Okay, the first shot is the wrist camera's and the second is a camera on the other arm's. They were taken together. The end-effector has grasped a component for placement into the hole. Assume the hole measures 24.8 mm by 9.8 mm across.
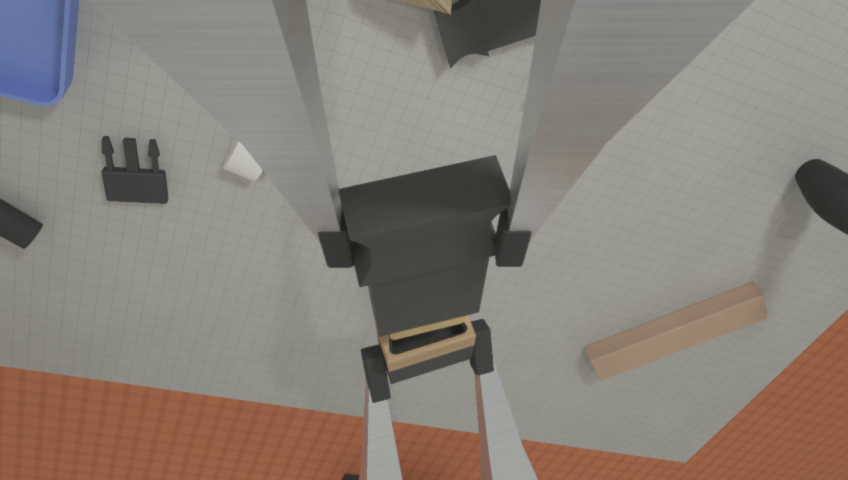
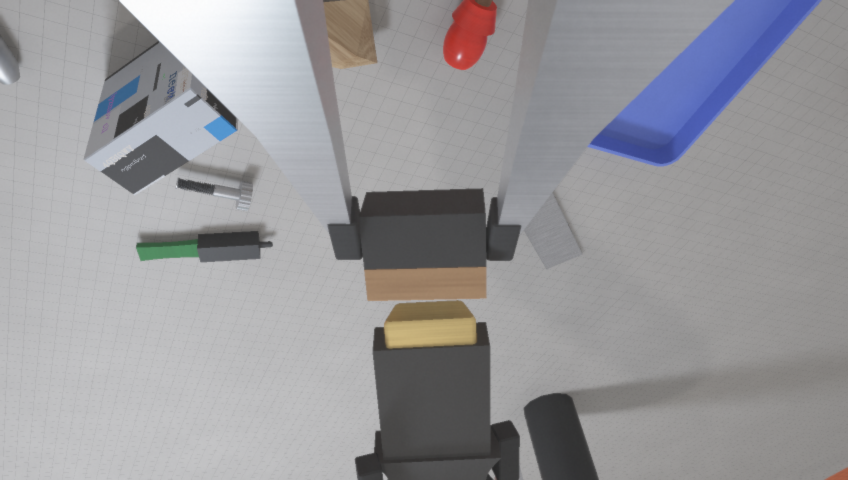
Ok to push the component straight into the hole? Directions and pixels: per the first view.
Not yet. Roll the component 3° anticlockwise, as seen from its rear end. Then guide it straight in.
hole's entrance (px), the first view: [424, 328]
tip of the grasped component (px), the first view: [424, 318]
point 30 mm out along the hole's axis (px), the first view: [424, 290]
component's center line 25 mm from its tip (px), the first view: [425, 285]
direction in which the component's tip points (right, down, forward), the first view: [0.00, 0.49, 0.87]
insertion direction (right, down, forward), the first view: [0.00, 0.48, 0.88]
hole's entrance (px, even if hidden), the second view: [427, 285]
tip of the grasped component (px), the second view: [429, 310]
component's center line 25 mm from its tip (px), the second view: [433, 384]
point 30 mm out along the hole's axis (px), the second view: [433, 376]
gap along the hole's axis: 7.9 mm
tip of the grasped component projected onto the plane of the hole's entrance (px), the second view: [427, 285]
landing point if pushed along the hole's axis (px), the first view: [424, 327]
